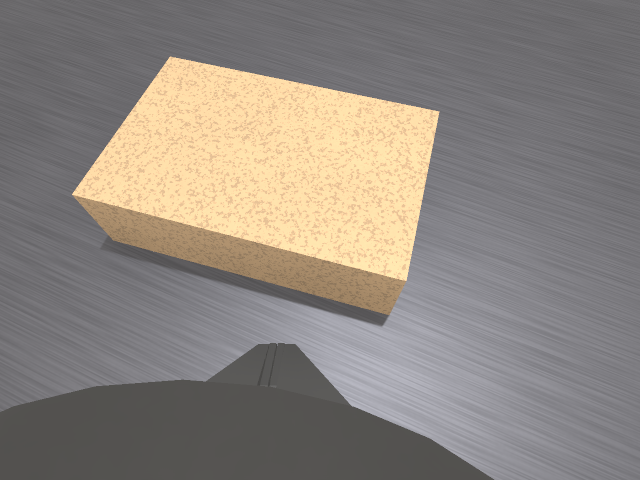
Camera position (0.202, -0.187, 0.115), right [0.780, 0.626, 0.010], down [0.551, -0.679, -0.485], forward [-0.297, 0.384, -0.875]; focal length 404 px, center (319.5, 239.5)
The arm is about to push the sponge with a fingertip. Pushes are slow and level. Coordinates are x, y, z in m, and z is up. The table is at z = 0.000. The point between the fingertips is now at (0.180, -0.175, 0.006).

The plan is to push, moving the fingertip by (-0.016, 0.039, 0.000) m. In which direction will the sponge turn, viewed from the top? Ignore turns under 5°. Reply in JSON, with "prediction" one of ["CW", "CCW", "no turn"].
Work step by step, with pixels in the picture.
The push goes from (277, 362) to (321, 230).
In the picture, it goes mostly up.
The center of mass is at (272, 177). Projected to the push's height, it's at (274, 189).
The push's line passes right of the center of mass.
Pushing up, right of the center of mass, turns it counterclockwise.
Answer: {"prediction": "CCW"}
